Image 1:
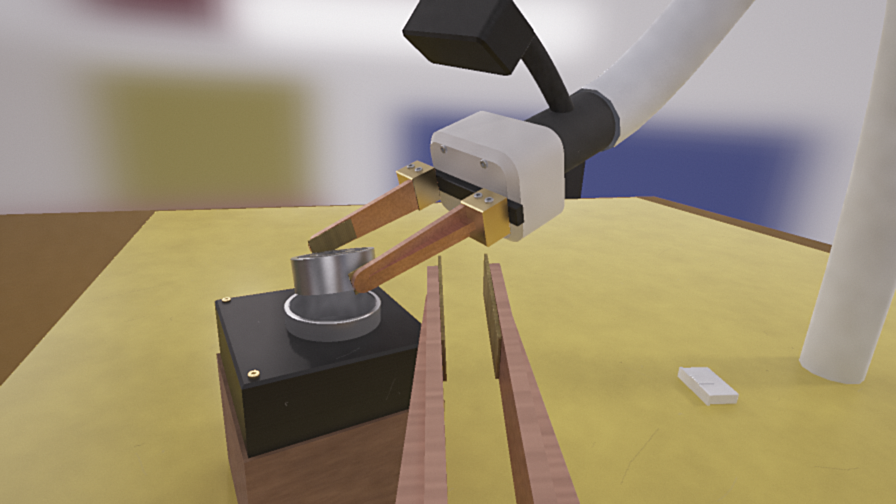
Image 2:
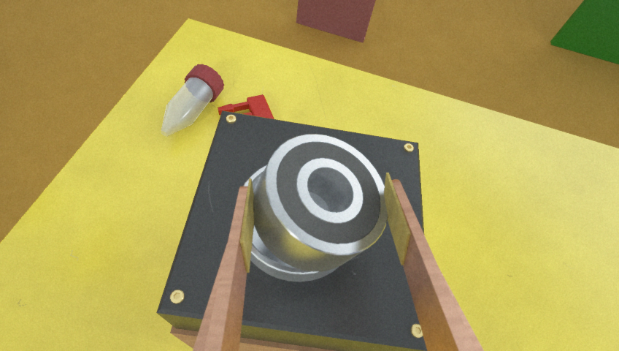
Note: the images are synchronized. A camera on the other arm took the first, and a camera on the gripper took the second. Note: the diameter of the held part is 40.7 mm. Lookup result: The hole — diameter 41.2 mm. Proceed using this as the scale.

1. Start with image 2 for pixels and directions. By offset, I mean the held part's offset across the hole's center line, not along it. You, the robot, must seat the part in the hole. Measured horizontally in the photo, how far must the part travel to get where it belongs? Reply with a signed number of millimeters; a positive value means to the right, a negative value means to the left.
-3.4 mm
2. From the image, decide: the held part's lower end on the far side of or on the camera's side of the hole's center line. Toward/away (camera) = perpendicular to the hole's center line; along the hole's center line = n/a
camera's side
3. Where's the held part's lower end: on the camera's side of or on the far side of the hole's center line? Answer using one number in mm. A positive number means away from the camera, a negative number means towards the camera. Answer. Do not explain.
-3.1
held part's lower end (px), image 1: (337, 286)
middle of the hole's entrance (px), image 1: (333, 302)
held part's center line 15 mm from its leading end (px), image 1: (333, 256)
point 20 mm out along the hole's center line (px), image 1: (332, 263)
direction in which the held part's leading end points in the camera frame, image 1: [0.11, 0.99, 0.10]
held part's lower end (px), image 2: (309, 212)
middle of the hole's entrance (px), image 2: (300, 210)
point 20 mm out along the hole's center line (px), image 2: (306, 182)
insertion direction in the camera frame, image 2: [-0.12, 0.52, 0.85]
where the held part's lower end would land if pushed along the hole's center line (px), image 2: (307, 220)
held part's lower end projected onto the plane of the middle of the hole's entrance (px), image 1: (338, 298)
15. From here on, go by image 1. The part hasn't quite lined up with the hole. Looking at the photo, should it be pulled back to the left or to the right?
It should be pulled back to the left.
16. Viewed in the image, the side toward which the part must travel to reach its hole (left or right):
Left
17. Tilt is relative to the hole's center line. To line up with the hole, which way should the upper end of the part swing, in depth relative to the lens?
Toward the lens
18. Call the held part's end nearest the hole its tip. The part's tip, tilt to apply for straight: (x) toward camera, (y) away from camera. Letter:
y
